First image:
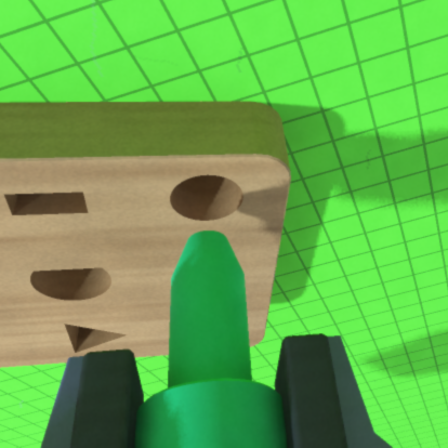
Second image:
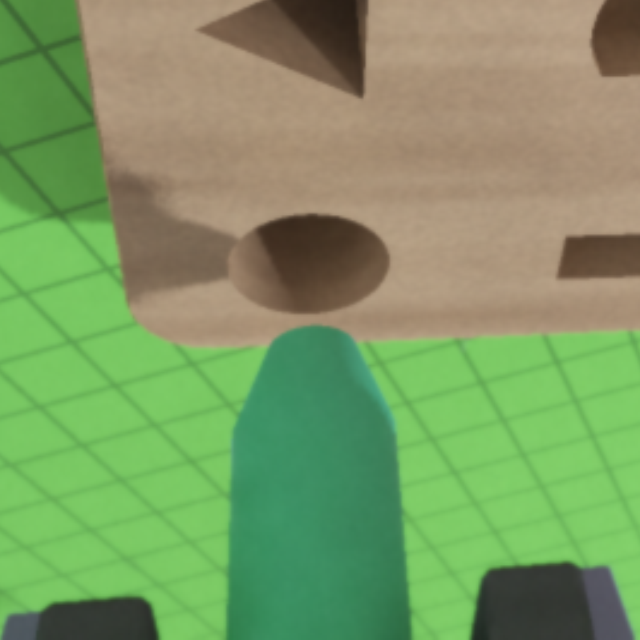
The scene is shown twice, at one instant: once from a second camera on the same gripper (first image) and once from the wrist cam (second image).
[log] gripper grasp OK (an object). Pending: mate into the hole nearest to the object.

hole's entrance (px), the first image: (206, 198)
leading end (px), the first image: (207, 242)
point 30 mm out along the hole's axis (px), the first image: (210, 351)
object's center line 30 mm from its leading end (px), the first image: (211, 418)
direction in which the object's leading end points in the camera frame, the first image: [-0.12, -0.69, 0.71]
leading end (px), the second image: (312, 351)
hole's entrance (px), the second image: (309, 266)
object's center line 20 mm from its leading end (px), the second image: (318, 591)
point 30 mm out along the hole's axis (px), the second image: (316, 603)
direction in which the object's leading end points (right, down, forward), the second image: [-0.12, -0.69, 0.71]
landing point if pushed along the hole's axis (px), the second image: (310, 261)
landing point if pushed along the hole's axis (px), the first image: (206, 201)
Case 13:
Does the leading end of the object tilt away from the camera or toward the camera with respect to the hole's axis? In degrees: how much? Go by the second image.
0°
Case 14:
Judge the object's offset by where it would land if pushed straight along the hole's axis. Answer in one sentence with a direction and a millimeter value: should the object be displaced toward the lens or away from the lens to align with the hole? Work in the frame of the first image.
It should be displaced 0.7 mm toward the lens.
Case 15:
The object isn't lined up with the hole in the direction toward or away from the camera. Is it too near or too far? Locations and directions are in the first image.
Too far
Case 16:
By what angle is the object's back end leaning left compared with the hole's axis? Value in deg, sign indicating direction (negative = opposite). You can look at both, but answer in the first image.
0
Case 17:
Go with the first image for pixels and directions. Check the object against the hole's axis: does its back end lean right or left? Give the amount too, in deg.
0°
